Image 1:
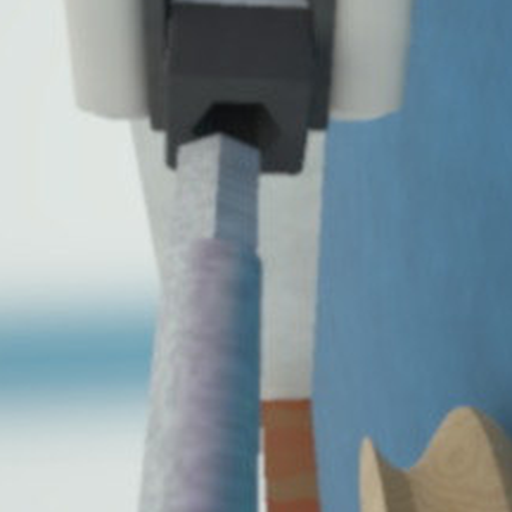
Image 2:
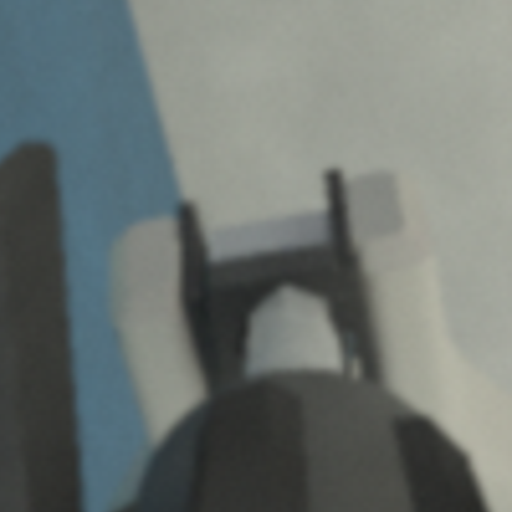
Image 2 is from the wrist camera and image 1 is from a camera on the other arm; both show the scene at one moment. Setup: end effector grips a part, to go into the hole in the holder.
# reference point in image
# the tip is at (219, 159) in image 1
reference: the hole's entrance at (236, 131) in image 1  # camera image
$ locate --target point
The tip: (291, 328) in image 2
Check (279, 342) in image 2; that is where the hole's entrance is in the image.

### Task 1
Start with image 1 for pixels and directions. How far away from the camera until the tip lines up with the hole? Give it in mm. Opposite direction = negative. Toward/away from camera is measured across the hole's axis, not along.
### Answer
-1.4
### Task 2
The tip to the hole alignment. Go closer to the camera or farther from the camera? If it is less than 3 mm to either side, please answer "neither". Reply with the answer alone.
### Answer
neither
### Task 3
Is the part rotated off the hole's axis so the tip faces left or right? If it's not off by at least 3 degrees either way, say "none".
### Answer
none
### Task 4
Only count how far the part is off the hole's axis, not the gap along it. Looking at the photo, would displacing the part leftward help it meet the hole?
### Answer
No
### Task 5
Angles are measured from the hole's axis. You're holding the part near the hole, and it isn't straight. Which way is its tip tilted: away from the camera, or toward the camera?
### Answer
toward
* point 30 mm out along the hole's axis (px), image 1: (228, 507)
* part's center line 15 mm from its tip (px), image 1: (209, 327)
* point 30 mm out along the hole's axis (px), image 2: (280, 455)
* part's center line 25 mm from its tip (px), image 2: (295, 393)
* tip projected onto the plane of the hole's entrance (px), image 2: (291, 323)
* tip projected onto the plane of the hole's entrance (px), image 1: (219, 143)
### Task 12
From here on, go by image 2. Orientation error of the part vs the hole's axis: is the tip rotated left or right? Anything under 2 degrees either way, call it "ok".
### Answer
ok
